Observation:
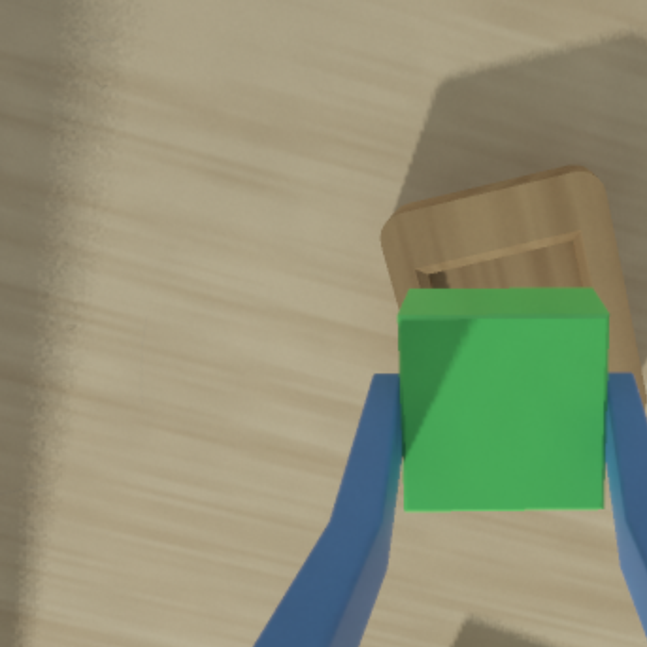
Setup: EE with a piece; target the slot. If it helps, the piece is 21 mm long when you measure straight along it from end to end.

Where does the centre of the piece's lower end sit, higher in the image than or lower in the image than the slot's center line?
Higher
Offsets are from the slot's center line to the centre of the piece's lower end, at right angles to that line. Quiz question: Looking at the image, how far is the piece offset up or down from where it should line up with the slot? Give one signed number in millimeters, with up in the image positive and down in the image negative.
+3.1 mm
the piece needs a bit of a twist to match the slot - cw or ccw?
ccw
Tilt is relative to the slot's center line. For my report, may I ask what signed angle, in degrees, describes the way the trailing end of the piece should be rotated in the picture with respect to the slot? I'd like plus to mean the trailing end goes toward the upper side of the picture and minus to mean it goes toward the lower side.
-2.0°
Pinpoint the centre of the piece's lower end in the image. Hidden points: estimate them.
(501, 375)
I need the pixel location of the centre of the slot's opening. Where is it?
(517, 330)
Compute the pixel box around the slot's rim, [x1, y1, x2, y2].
[427, 242, 603, 413]
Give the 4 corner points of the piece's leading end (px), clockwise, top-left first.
(412, 291), (589, 290), (585, 455), (418, 457)
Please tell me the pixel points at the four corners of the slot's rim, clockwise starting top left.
(427, 276), (573, 242), (603, 382), (463, 413)
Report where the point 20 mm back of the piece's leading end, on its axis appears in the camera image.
(504, 413)
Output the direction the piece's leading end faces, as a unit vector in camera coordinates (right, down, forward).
[-0.03, -0.27, 0.96]
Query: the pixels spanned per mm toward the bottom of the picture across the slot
4.8
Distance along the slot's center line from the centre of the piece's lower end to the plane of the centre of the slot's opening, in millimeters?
Unclear from nearly end-on: probably 25 to 44 mm. A side view would settle it.
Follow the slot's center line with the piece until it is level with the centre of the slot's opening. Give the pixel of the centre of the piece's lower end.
(501, 315)
